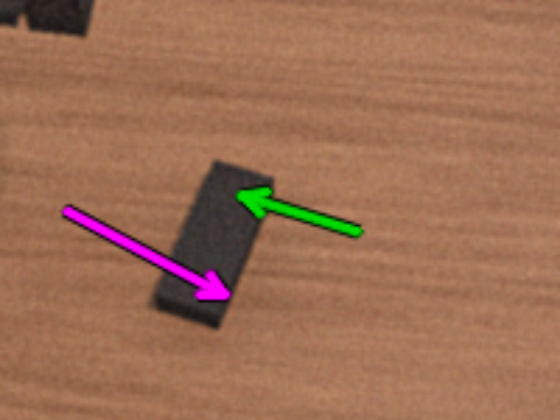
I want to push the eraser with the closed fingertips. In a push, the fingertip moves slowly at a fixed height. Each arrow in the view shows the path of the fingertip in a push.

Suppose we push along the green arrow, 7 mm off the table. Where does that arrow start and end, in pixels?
From [357, 231] to [242, 195]

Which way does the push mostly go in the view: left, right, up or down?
left

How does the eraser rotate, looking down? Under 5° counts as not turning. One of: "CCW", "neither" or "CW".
CCW
